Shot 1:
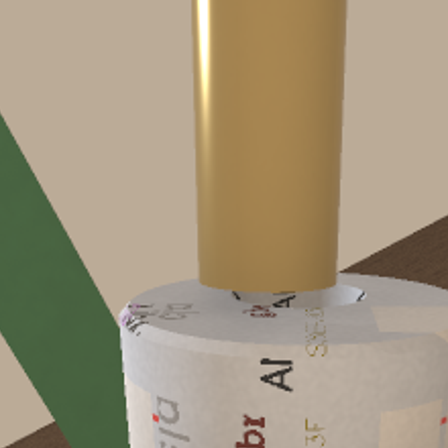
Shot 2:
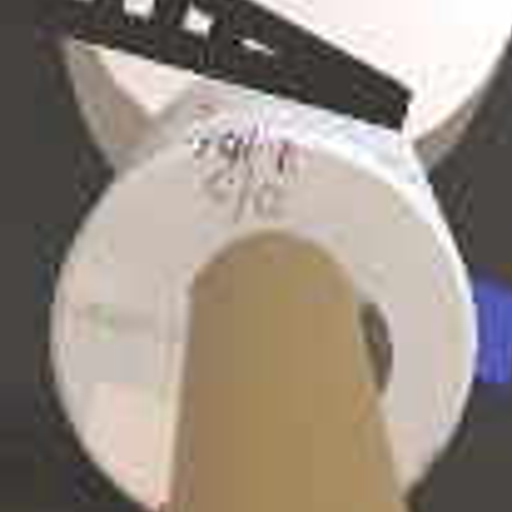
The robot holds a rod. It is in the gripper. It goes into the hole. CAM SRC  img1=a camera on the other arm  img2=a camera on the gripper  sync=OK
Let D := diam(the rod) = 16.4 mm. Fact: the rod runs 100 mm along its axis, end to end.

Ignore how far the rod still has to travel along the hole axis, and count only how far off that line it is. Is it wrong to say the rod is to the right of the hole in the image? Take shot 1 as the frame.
Yes

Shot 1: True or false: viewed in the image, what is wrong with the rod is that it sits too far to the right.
False

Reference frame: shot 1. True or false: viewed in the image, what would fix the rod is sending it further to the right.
True

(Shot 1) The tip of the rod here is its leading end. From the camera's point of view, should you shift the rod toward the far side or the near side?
The far side

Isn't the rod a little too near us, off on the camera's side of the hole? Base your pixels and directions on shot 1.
Yes

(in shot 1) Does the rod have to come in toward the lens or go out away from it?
out

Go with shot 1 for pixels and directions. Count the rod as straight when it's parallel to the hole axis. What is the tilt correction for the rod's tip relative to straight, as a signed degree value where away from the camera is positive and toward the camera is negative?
+2°
